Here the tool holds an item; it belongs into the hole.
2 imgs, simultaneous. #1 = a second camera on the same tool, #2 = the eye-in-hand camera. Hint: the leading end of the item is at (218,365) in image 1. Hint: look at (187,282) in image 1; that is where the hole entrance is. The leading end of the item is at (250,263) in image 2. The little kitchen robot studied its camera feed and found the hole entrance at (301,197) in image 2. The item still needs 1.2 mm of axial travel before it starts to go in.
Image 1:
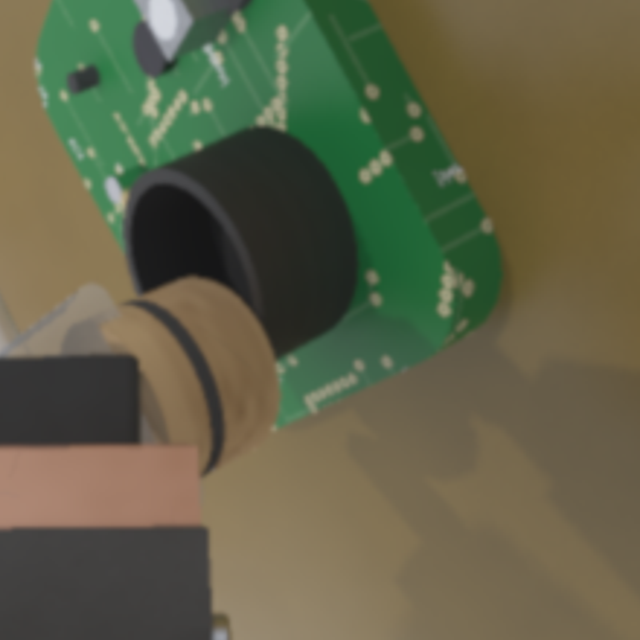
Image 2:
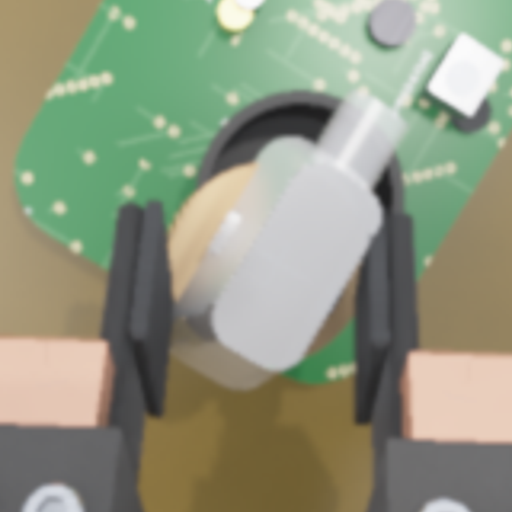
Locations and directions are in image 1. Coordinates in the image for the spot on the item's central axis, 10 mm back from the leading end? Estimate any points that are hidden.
(158,393)
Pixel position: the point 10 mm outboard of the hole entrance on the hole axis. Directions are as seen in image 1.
(126,313)
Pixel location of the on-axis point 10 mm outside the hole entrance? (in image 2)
(309,194)
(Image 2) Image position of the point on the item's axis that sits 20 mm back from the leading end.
(273,265)
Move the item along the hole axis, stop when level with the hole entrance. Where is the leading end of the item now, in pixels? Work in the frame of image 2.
(249,263)
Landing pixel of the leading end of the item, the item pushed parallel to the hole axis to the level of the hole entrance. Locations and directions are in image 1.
(225,361)
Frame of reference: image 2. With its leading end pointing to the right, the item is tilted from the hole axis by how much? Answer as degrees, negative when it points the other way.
-5
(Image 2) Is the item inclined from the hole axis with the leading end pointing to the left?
yes
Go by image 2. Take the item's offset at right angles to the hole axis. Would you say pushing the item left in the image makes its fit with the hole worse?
Yes
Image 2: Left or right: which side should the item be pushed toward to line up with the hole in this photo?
right
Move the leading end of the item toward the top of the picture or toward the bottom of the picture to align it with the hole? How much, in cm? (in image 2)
0.9 cm up
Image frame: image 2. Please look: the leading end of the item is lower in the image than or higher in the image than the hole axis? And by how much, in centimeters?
0.9 cm lower
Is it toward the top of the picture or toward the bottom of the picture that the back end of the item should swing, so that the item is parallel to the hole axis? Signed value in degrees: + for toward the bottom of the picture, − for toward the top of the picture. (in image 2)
+1
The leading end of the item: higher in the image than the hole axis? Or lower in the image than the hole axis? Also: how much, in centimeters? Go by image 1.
1.2 cm lower
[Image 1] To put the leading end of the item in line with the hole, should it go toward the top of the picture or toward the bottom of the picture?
up
